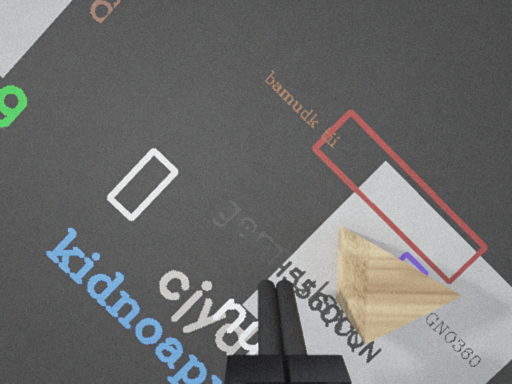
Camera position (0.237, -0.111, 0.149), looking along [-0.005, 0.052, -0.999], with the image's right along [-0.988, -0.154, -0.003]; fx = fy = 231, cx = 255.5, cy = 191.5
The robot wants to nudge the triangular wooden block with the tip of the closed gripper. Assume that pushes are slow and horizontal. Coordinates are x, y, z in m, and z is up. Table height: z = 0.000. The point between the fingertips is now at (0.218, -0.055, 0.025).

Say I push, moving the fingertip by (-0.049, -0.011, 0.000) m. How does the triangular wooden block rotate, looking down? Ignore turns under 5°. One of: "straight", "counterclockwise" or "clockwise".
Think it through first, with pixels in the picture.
The push goes from (275, 286) to (365, 281).
In the picture, it goes mostly right.
The center of mass is at (376, 276). Projected to the push's height, it's at (381, 280).
The push's line passes through the center of mass.
Pushing right, through the center of mass, slides it with almost no turn.
Answer: straight
